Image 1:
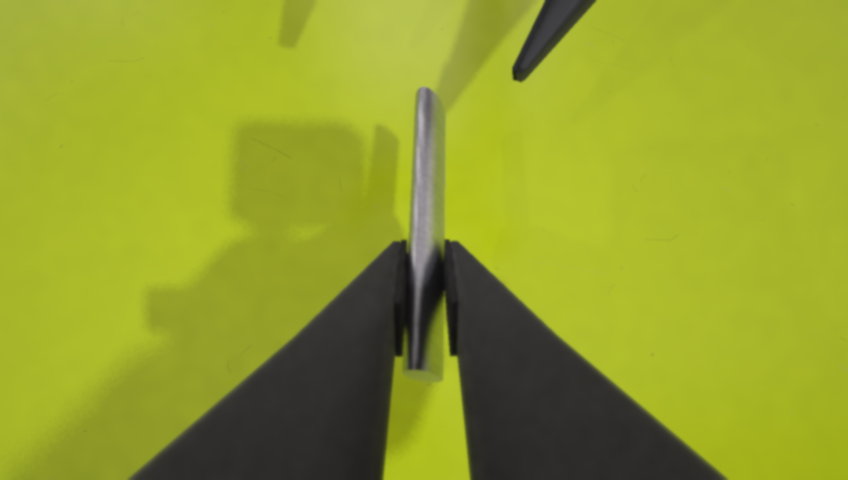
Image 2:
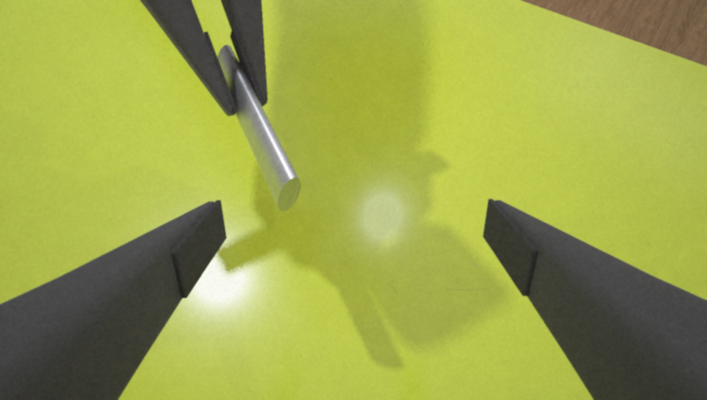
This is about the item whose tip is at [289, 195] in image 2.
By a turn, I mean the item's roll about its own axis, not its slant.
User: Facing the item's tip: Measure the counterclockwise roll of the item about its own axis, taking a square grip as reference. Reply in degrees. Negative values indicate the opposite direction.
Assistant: -15
